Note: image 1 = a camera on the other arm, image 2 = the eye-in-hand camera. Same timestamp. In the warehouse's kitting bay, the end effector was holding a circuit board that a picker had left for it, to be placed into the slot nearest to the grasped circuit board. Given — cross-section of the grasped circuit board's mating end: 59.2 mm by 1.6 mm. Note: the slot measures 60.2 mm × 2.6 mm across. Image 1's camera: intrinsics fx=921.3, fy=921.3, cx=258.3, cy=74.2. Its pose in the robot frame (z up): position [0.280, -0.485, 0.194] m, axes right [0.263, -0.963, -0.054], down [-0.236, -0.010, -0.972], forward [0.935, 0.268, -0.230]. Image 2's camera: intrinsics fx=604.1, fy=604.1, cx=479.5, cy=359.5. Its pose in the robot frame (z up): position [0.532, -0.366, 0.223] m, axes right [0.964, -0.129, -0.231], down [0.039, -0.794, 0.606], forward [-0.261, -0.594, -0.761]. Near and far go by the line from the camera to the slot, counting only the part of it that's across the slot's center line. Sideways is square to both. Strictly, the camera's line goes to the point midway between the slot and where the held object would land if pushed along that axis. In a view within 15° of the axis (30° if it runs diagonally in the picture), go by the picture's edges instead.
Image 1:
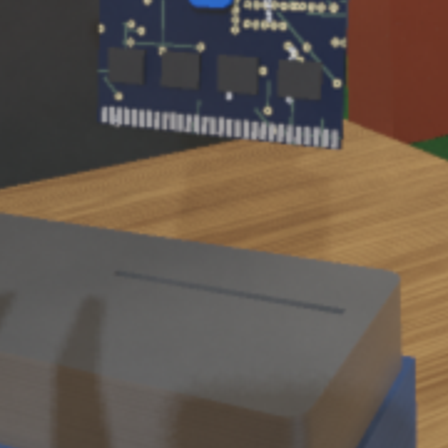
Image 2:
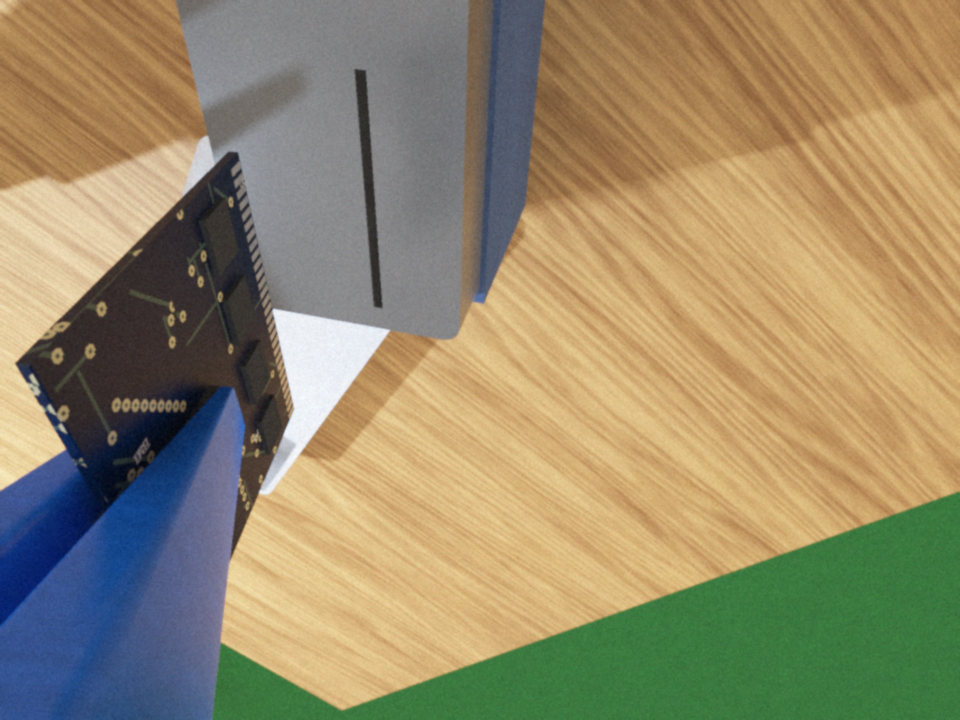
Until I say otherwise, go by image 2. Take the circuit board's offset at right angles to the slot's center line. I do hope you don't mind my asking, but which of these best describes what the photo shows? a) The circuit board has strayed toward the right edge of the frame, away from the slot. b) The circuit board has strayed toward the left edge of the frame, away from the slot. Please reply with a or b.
b

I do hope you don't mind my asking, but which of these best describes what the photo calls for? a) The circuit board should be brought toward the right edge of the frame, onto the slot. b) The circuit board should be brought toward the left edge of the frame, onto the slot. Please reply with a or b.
a

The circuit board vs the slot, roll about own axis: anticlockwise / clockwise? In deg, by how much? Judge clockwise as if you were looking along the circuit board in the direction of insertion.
0°

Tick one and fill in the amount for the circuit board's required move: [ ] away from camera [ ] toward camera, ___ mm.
Toward camera, 6.5 mm

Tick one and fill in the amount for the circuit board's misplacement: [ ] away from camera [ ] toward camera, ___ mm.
Away from camera, 6.5 mm

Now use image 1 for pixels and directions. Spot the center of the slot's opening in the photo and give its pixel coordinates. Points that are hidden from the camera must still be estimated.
[222, 291]

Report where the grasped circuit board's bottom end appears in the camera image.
[212, 135]

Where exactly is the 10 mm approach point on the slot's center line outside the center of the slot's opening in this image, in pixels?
[220, 251]

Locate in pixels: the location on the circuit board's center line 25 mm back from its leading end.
[216, 19]

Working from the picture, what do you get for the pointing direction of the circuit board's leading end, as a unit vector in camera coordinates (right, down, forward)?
[-0.04, 1.00, 0.09]

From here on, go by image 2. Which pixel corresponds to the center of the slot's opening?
[370, 204]

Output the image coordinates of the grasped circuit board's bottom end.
[267, 300]

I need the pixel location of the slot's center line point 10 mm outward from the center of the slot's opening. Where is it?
[354, 222]

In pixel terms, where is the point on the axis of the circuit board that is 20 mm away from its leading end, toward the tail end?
[228, 367]

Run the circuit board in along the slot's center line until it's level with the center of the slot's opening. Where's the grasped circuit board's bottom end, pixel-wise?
[348, 213]

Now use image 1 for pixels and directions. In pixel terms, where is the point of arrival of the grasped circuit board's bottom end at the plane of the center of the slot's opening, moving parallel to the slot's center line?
[224, 304]

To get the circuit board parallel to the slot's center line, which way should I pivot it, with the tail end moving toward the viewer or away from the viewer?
toward

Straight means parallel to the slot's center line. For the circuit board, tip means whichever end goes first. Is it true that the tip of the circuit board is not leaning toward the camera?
No
